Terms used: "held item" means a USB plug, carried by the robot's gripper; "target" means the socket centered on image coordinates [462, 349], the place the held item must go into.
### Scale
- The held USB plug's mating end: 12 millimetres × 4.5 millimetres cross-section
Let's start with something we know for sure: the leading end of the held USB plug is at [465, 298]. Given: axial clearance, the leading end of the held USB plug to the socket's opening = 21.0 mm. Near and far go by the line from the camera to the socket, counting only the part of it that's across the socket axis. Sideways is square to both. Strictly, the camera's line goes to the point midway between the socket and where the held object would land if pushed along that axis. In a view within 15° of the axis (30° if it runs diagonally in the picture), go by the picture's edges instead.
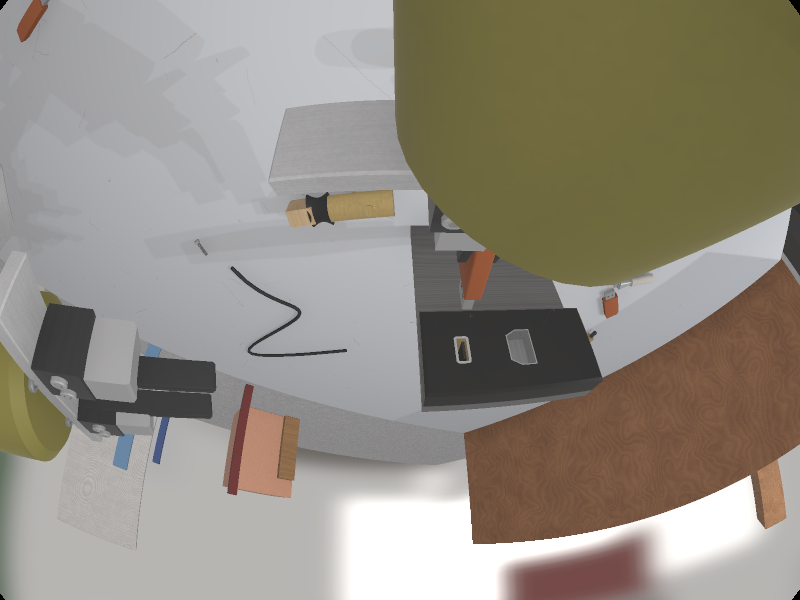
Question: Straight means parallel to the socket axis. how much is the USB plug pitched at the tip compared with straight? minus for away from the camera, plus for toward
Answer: -6°
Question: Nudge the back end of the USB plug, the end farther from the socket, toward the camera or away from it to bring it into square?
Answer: Away from it
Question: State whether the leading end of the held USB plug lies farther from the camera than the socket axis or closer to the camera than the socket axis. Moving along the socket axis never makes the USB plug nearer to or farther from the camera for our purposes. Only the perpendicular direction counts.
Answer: farther
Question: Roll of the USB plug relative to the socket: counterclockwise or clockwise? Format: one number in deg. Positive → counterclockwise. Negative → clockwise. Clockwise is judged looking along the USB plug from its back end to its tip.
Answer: -1
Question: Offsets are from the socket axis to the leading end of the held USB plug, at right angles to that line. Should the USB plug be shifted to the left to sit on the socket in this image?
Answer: No
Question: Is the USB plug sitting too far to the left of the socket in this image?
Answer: Yes
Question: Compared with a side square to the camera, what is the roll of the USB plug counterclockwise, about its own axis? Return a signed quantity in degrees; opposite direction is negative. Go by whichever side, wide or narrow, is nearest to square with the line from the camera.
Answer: 19
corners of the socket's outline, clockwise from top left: [456, 338], [465, 338], [469, 360], [459, 361]
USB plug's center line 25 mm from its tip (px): [474, 261]
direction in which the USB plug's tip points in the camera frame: [0.03, 0.55, 0.84]
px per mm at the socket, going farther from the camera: 1.8
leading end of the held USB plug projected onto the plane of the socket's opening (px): [458, 324]
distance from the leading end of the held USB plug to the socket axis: 0.0141 m
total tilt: 6°
